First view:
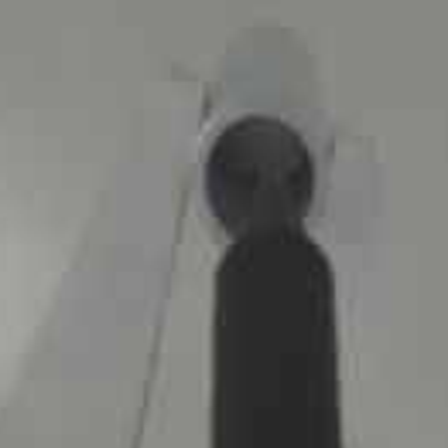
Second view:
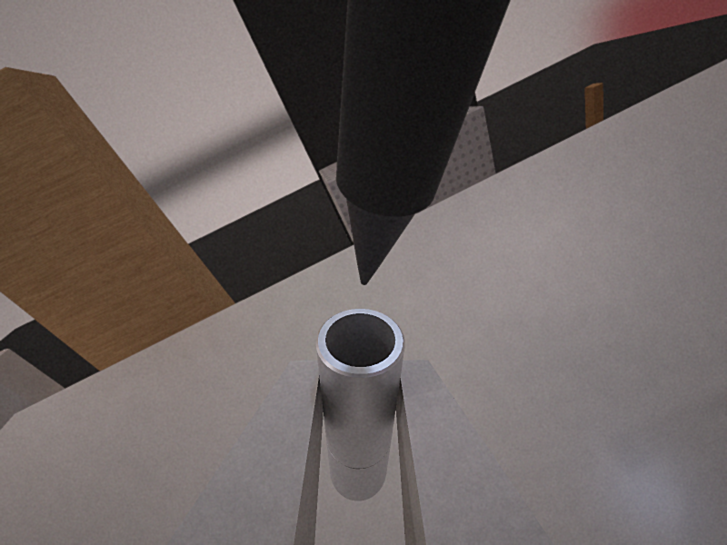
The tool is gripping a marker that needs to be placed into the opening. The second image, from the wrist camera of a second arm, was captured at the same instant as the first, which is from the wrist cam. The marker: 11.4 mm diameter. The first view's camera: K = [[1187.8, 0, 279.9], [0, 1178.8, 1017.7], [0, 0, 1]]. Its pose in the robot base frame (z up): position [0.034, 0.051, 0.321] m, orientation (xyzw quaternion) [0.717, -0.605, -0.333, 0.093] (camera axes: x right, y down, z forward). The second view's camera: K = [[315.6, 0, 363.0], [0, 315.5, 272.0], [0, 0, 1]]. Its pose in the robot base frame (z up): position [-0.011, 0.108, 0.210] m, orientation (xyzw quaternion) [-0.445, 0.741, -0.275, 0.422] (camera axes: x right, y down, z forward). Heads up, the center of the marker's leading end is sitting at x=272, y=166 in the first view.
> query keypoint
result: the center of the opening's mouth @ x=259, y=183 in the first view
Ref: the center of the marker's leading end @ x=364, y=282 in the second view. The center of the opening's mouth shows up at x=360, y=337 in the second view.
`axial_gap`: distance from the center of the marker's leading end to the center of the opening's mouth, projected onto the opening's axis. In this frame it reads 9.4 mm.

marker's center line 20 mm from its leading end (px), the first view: x=274, y=289
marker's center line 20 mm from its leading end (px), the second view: x=386, y=182
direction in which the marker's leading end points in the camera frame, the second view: [-0.12, 0.60, 0.79]
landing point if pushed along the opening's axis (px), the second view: x=363, y=322
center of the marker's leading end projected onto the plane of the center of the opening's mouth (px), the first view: x=273, y=146

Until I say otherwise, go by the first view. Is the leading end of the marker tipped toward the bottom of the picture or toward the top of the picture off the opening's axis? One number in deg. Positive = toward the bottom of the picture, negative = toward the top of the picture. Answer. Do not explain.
-17.4

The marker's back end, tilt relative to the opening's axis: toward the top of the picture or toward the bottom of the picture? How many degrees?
down, 17.4°

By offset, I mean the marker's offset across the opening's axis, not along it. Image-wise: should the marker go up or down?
Down

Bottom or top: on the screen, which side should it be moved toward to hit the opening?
bottom

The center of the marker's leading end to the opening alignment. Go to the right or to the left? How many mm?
left, 1.5 mm

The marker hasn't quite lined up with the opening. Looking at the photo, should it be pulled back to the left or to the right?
It should be pulled back to the left.
